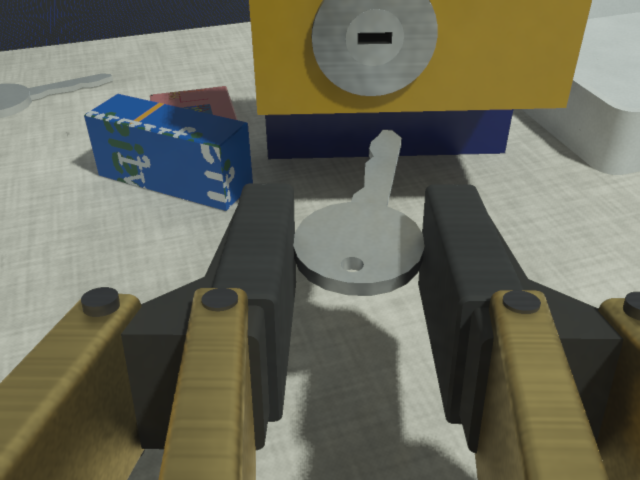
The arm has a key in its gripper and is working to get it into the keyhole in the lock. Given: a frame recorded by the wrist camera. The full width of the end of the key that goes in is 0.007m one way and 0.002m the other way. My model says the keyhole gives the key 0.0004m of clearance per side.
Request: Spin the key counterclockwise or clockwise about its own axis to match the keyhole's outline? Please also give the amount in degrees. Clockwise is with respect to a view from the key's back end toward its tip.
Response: 0°
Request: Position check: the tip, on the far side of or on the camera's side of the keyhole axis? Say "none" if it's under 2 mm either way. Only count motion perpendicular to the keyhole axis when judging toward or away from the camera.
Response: far side
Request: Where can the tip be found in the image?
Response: (387, 133)
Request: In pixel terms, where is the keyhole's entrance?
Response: (374, 38)
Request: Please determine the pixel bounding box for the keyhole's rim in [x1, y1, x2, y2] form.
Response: [357, 32, 392, 44]
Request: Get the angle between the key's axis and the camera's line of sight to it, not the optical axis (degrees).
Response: 29°
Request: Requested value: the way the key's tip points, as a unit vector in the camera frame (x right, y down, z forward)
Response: [0.20, -0.60, 0.77]
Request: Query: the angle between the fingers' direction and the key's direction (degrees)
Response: 15°
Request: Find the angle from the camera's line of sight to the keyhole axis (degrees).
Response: 22°
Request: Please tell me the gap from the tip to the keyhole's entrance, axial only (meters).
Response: 0.0074 m
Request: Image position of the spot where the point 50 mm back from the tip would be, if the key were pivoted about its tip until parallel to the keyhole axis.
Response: (420, 275)
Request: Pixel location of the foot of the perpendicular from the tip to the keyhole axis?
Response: (378, 51)
